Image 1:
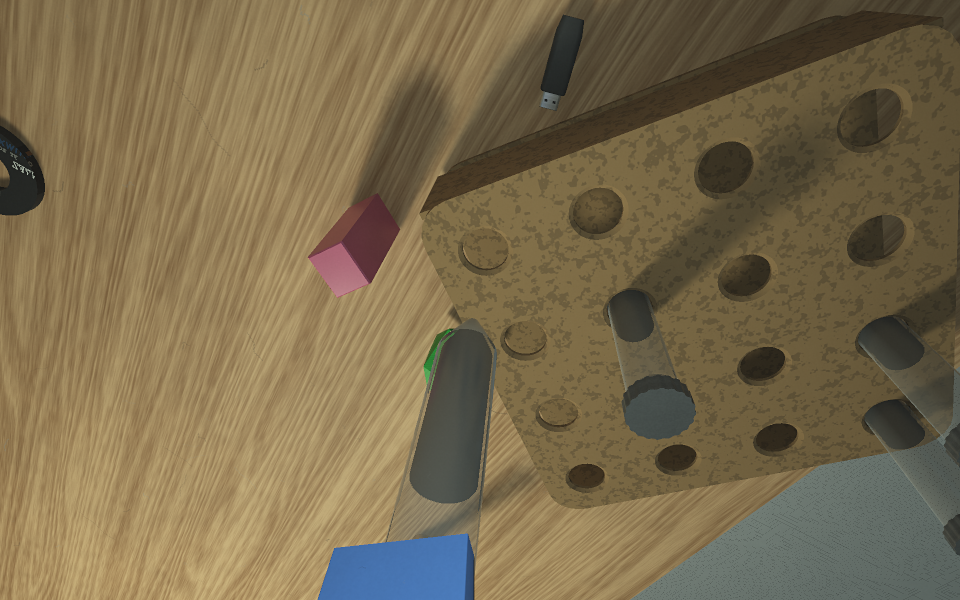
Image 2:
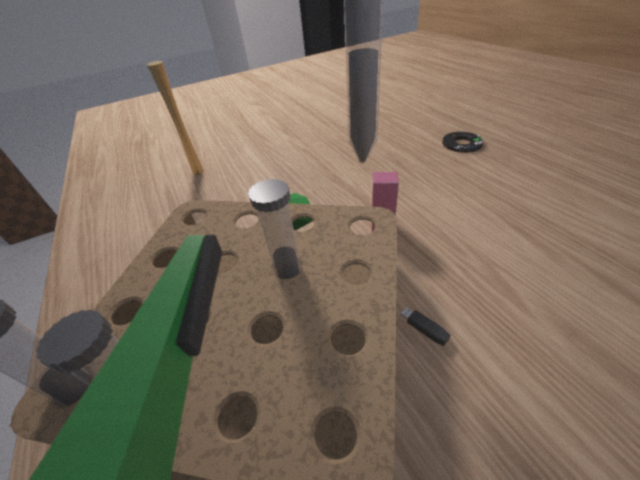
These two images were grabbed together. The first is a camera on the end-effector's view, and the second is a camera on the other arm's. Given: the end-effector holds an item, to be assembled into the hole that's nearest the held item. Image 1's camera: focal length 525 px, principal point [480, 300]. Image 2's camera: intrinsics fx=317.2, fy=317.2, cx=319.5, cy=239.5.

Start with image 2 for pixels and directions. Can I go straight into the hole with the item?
Yes. It's lined up and straight, so push it straight in.
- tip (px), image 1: [472, 324]
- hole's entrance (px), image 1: [485, 251]
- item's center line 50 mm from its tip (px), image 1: [451, 437]
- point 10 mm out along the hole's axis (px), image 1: [483, 262]
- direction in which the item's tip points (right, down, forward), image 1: [0.09, -0.51, 0.85]
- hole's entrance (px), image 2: [362, 224]
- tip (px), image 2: [362, 162]
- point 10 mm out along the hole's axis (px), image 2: [362, 214]
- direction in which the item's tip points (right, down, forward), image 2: [0.09, 0.72, 0.69]
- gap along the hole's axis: 54.0 mm
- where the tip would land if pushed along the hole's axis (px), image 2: [362, 225]
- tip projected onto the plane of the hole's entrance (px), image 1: [485, 251]
